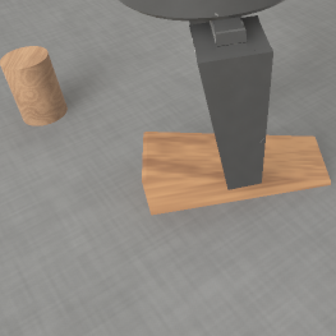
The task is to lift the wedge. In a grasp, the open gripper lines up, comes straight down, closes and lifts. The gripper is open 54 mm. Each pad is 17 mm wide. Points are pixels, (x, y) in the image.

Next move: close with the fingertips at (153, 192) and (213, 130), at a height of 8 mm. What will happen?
A finger hits the wedge on the way in.
